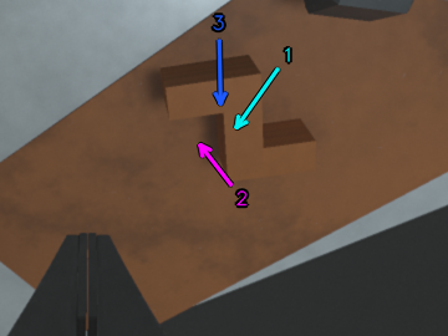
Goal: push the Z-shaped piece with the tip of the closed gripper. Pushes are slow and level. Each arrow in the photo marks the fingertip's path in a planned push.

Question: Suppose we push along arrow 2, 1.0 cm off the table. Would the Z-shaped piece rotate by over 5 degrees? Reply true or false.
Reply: true
